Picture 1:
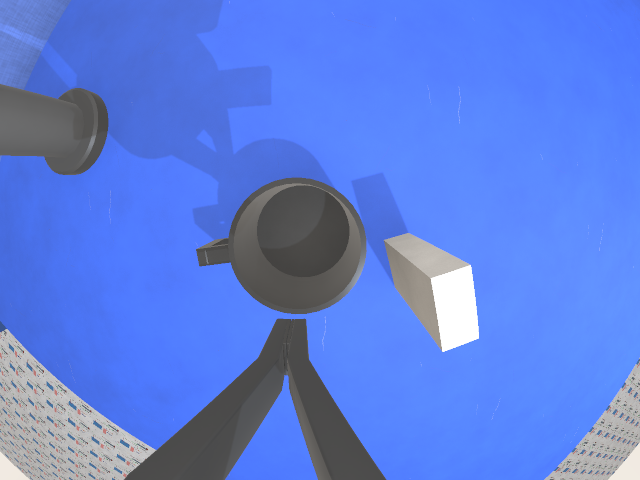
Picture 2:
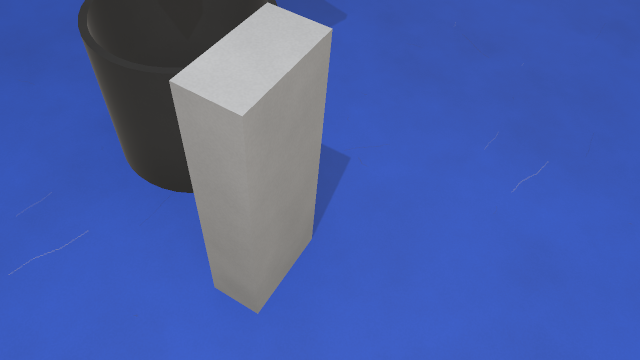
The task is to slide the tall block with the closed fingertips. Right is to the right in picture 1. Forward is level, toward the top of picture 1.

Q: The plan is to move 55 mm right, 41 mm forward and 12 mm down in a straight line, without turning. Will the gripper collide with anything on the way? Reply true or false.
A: false
